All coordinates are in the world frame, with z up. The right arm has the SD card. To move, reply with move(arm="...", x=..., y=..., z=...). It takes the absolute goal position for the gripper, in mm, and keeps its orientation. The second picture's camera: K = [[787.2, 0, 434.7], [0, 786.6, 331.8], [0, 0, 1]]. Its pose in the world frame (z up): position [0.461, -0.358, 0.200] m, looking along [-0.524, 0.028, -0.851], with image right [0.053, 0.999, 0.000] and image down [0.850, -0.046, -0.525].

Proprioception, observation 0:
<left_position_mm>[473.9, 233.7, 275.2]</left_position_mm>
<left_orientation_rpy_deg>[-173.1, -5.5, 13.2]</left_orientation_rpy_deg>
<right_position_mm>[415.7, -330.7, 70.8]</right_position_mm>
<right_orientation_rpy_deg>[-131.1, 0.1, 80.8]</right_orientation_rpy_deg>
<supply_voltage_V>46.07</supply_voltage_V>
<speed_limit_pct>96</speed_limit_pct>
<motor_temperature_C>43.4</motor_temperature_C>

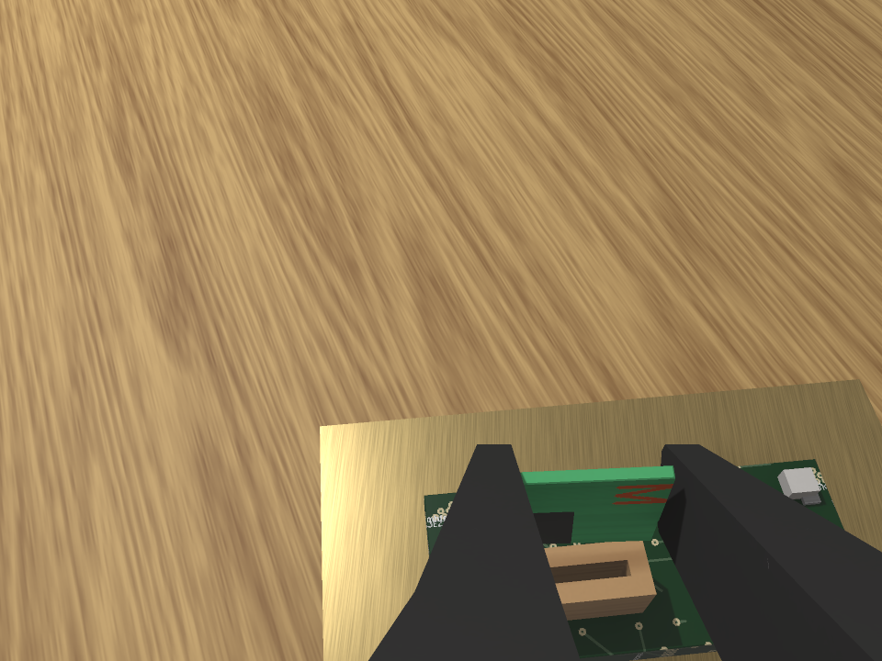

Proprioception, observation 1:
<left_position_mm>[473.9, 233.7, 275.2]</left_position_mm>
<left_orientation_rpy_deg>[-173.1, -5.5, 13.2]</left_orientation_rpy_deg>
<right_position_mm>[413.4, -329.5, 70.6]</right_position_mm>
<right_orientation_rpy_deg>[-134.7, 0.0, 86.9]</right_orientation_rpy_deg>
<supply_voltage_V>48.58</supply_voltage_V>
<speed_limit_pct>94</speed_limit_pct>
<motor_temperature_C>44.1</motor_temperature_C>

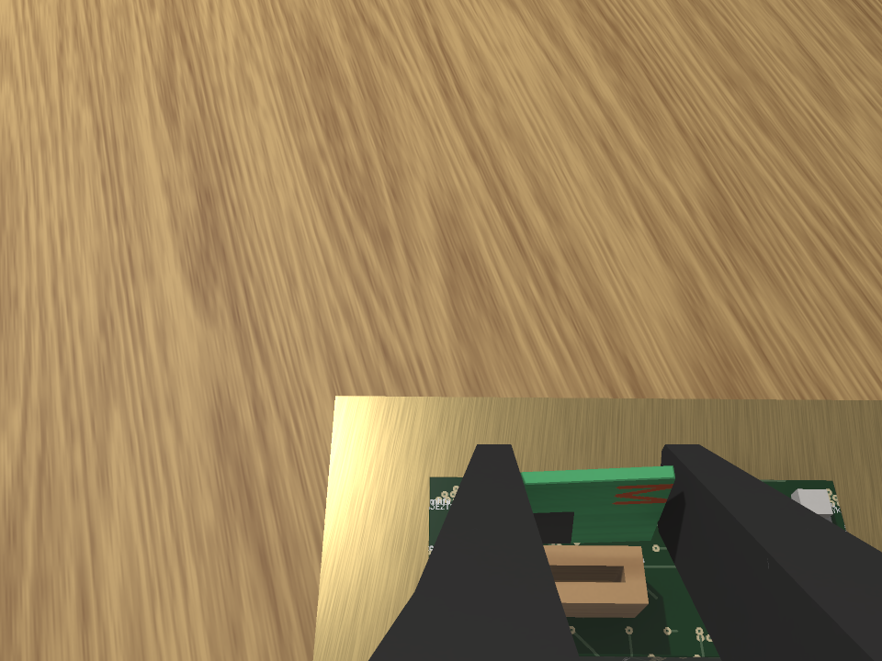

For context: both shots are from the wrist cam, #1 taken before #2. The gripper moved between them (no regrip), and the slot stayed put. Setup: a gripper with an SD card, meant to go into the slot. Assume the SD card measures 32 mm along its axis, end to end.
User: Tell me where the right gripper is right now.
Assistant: [413.4, -329.5, 70.6]
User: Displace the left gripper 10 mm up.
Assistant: move(arm="left", x=473.9, y=233.7, z=285.2)
